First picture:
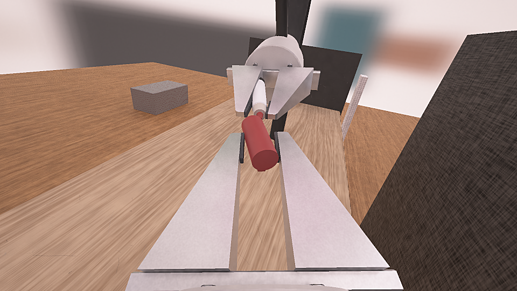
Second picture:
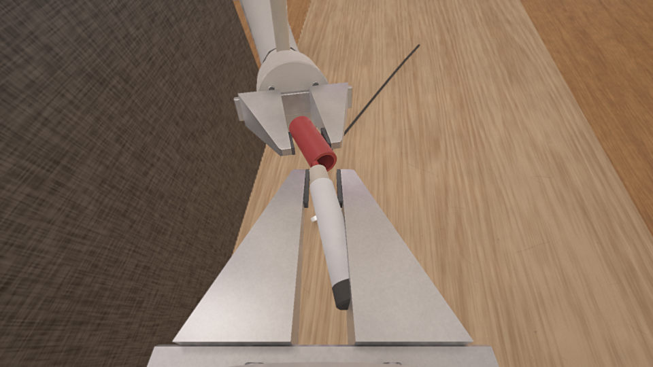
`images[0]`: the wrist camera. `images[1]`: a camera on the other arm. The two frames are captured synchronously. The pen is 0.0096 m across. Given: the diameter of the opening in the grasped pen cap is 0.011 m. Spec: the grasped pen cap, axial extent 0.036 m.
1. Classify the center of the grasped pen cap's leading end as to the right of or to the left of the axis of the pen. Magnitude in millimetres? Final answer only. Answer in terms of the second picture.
5 mm right
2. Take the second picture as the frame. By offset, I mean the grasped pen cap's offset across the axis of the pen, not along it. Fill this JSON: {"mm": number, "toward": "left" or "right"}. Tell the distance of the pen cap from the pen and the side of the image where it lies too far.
{"mm": 5, "toward": "right"}
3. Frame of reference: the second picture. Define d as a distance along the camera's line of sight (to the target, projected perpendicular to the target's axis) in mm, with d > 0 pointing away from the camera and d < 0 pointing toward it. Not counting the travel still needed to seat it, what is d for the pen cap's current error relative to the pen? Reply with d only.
4
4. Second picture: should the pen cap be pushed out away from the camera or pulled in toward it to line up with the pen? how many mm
pulled in toward the camera, 4 mm
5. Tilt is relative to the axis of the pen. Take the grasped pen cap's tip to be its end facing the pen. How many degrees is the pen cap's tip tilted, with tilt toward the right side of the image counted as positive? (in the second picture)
12°
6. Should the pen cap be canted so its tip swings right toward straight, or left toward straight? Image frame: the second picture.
Left
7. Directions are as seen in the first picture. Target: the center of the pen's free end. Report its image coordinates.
(259, 119)
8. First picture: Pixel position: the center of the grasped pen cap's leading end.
(252, 124)
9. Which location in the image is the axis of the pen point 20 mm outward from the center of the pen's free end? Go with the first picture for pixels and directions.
(260, 136)
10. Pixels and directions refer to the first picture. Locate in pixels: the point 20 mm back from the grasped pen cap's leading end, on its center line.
(258, 142)
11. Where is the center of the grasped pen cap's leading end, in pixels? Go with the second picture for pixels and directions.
(324, 163)
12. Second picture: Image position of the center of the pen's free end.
(315, 162)
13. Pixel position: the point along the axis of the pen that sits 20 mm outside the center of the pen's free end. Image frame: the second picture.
(308, 138)
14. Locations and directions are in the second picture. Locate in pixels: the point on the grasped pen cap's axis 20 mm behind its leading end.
(310, 141)
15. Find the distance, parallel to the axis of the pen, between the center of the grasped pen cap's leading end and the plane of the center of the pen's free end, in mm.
2 mm
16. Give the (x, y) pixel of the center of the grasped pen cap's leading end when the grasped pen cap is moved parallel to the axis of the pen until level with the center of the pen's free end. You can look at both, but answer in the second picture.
(325, 165)
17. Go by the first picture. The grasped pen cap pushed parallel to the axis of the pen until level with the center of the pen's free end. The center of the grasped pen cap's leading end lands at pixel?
(252, 123)
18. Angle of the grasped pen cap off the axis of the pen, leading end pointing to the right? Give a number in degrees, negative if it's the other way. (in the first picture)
-12
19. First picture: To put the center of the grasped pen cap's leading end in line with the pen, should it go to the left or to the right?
right
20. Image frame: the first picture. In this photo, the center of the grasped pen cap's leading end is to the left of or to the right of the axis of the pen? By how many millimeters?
5 mm left
